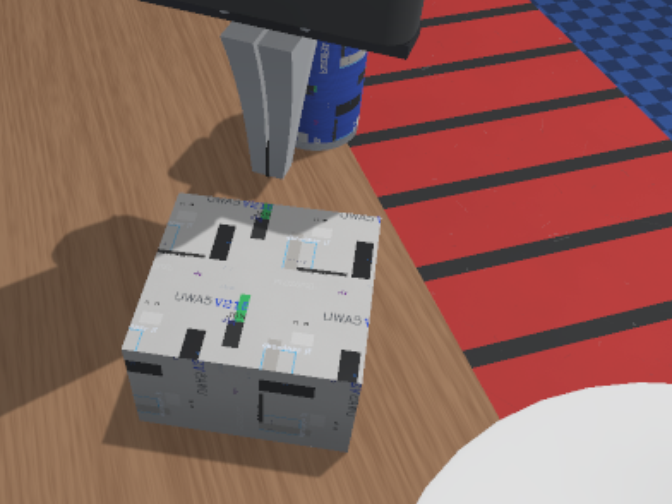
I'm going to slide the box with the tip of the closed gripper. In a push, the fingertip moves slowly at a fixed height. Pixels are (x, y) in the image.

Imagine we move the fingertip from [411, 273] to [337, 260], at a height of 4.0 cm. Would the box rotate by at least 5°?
Yes
